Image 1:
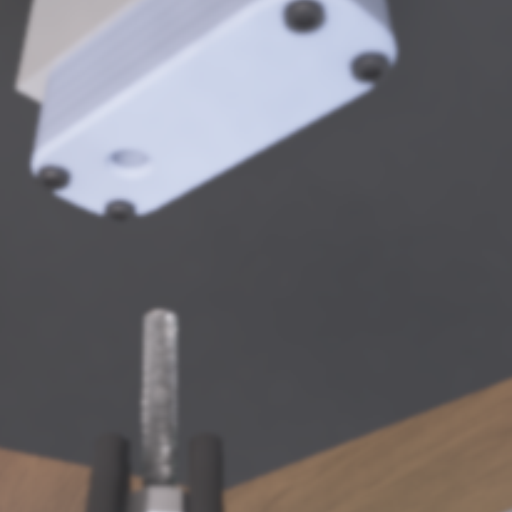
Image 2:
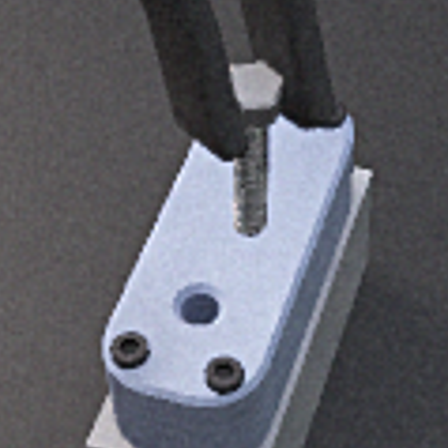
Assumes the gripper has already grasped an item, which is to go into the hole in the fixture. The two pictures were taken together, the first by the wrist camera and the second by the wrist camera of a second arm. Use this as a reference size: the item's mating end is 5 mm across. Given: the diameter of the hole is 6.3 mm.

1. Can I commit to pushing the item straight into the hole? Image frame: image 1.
Not yet. Shift the item 0.64 cm left and 0.62 cm toward the camera. Then slide it straight in.
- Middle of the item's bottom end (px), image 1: (160, 316)
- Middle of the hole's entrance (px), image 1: (129, 164)
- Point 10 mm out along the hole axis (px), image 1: (125, 215)
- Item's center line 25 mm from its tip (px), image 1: (158, 494)
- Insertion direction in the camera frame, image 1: [0.00, -0.73, 0.68]
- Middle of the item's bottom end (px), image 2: (249, 223)
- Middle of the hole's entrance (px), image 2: (199, 305)
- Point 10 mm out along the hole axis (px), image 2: (196, 266)
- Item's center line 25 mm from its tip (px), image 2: (252, 103)
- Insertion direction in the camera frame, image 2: [0.00, 0.65, 0.76]
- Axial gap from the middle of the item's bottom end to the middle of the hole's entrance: 2.40 cm
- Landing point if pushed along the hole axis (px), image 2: (253, 321)
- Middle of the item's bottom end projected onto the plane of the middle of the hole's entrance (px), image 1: (165, 186)

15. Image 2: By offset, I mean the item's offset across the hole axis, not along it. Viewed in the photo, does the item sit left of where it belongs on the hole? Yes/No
No

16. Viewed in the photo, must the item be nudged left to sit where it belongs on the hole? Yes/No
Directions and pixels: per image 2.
Yes
